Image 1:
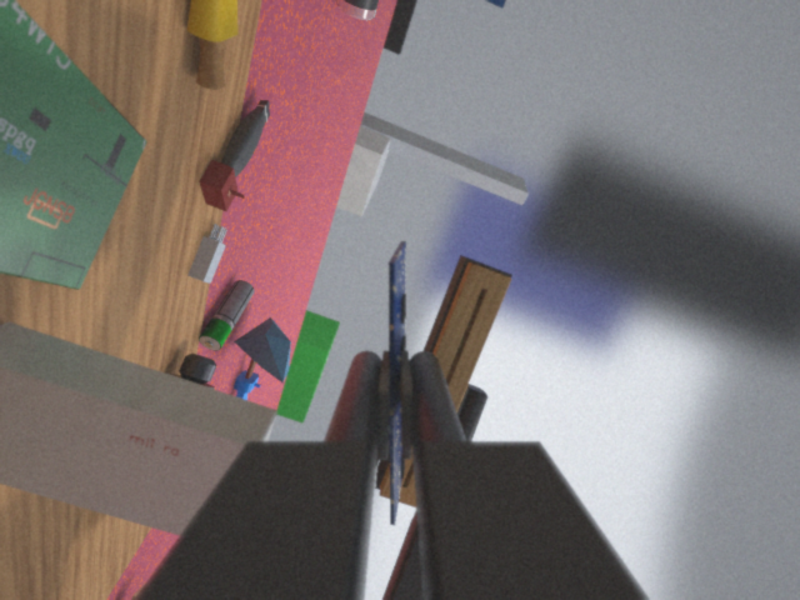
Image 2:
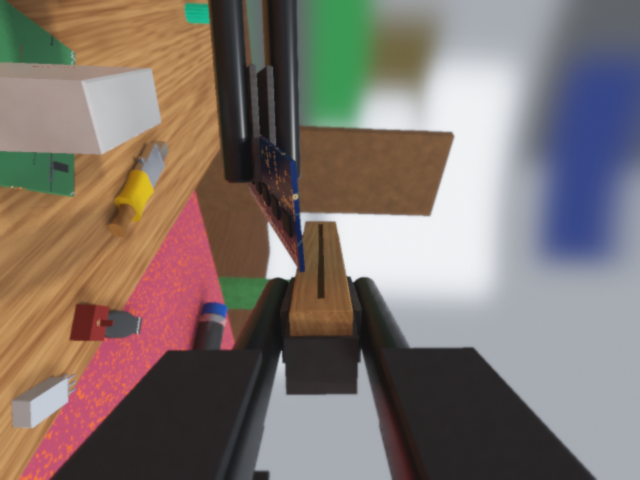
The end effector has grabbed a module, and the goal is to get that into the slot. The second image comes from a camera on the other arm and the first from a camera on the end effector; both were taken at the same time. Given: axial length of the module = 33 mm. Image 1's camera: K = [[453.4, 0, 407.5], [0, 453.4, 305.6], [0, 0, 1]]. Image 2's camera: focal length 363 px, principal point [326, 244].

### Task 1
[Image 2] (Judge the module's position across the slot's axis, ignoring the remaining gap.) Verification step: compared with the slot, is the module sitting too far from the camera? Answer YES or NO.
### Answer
YES
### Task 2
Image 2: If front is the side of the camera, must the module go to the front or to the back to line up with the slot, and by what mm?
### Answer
To the front, 10 mm.
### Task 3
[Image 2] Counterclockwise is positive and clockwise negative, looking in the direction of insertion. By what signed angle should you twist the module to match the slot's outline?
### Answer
-20°
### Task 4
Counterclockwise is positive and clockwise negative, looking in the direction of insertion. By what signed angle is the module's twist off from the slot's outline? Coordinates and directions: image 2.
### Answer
+20°
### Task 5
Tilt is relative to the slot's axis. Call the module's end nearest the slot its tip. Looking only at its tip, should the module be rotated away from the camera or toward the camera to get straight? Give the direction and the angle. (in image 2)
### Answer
Toward the camera, 10°
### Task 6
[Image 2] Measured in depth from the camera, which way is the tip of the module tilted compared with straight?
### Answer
Away from the camera
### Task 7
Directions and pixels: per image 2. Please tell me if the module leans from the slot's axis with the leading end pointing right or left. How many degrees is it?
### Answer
3° right
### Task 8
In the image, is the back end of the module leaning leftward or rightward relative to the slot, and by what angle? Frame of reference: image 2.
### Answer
Leftward, 3°
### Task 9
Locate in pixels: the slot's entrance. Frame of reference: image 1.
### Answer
[443, 391]
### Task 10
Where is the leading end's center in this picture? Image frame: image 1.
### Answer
[403, 358]
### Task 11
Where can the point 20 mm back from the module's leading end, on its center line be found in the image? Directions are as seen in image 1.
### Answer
[397, 384]
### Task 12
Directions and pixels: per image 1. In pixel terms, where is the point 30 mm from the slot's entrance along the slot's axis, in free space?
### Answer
[453, 424]
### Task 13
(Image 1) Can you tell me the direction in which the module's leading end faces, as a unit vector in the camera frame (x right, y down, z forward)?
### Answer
[0.08, -0.30, 0.95]
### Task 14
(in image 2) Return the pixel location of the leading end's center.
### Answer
[270, 222]
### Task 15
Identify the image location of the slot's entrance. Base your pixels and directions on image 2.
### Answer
[320, 250]
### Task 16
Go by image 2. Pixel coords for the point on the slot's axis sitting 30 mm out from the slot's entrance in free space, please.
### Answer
[320, 169]
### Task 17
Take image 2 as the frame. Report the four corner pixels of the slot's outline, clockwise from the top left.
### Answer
[318, 224], [322, 224], [324, 296], [317, 296]
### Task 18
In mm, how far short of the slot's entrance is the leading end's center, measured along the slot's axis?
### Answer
9 mm
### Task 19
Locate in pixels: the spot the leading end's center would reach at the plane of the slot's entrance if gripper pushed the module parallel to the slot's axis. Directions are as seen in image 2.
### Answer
[271, 243]
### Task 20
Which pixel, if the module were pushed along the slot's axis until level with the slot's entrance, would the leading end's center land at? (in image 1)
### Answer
[402, 351]
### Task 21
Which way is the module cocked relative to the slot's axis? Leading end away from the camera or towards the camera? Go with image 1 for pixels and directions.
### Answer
Towards
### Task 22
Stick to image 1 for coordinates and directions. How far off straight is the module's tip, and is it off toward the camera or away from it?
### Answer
7°, toward the camera
